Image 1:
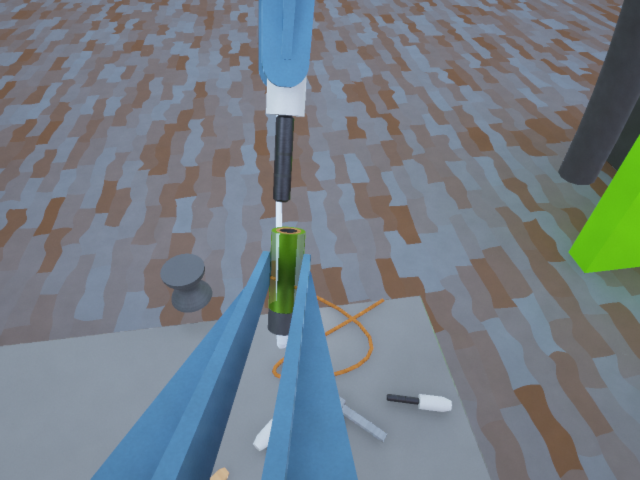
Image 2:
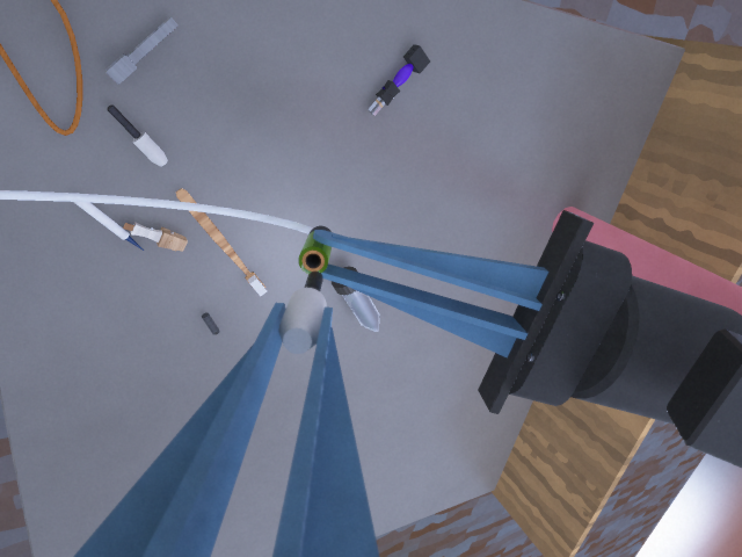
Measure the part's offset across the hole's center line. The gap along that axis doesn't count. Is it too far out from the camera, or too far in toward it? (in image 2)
Too far out from the camera, 2.9 mm.
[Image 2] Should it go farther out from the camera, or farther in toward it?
Farther in toward the camera, 2.9 mm.
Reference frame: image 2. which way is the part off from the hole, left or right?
right
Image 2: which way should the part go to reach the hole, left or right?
left
